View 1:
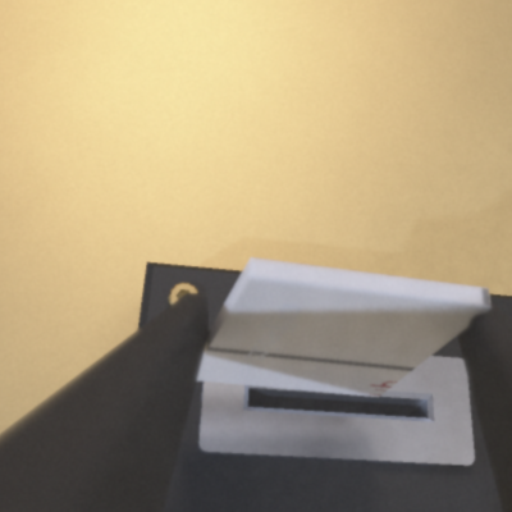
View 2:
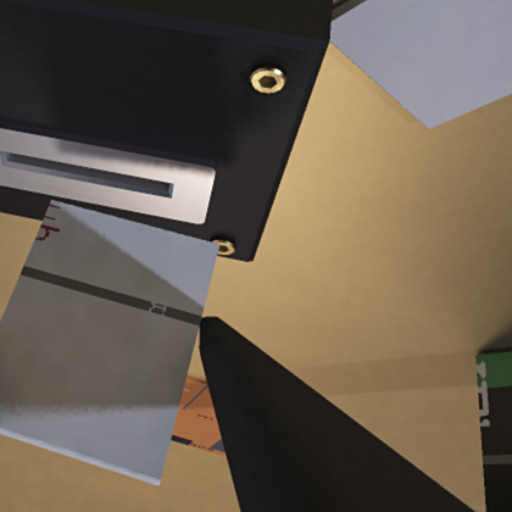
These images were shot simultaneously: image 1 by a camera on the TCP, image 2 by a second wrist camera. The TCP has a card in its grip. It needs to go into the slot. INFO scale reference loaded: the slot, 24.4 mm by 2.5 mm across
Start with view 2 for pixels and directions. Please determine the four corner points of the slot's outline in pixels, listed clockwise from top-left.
[4, 153], [169, 185], [167, 195], [5, 164]
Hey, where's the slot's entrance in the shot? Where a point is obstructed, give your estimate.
[85, 174]
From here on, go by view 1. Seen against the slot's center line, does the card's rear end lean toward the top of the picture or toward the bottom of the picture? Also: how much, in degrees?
Down, 0.1 deg
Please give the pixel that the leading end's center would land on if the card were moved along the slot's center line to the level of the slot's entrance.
[277, 395]
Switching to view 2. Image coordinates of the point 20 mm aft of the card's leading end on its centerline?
[89, 355]
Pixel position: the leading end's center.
[134, 224]
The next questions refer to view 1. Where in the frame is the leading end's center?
[286, 380]
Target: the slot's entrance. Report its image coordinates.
[340, 401]
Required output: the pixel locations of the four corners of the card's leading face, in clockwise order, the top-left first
[190, 363], [377, 381], [378, 397], [189, 380]
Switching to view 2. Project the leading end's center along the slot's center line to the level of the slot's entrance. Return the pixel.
[143, 186]
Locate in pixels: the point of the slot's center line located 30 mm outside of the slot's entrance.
[27, 368]
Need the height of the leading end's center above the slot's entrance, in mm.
6.7 mm
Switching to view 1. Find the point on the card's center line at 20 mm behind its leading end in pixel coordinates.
[336, 325]
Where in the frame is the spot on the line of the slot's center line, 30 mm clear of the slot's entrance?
[409, 321]
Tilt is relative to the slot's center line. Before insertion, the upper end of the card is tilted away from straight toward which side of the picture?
Right
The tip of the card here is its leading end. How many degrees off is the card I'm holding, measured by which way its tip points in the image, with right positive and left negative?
-4.3°
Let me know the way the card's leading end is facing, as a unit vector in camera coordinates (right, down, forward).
[-0.30, 0.52, 0.80]
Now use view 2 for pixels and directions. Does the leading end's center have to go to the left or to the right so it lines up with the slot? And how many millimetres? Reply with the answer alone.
Left, 8.5 mm
